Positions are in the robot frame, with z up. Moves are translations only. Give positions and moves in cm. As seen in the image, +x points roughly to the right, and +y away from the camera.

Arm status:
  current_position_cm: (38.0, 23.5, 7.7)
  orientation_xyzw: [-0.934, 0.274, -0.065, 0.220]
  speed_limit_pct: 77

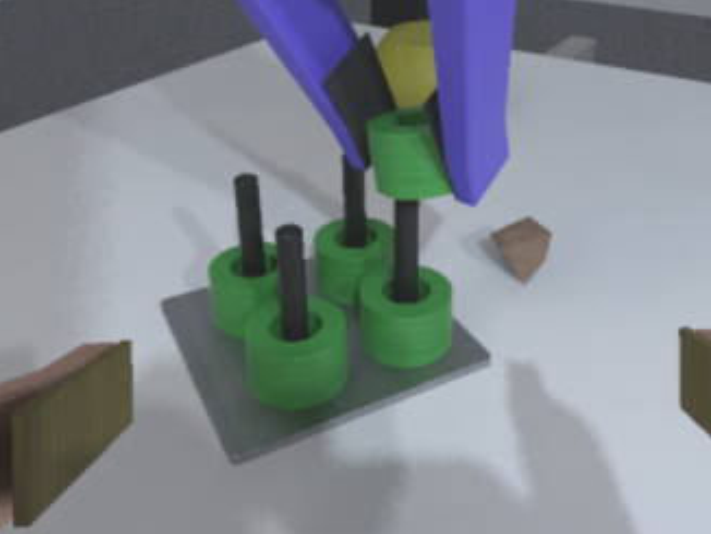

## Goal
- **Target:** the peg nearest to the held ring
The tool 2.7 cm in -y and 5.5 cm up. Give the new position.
(38.0, 20.8, 13.2)
